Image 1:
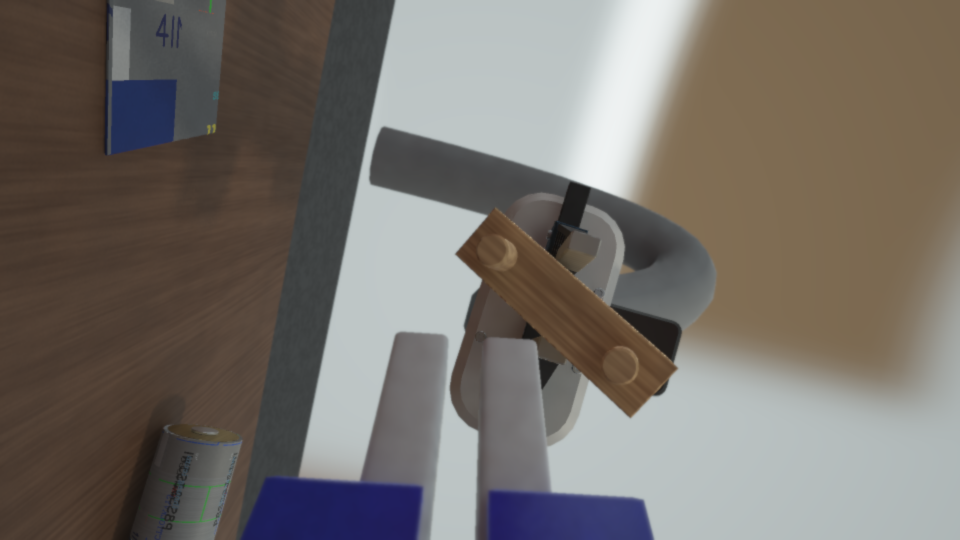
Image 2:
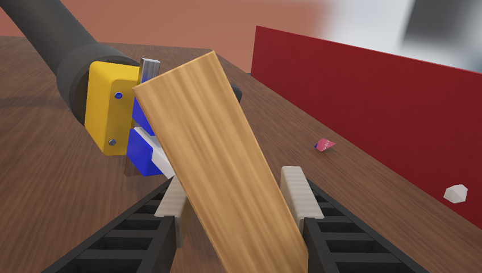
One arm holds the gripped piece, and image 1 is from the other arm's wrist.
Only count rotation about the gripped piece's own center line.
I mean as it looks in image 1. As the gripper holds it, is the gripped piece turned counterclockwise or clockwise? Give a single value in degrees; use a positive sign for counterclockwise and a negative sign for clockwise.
-26
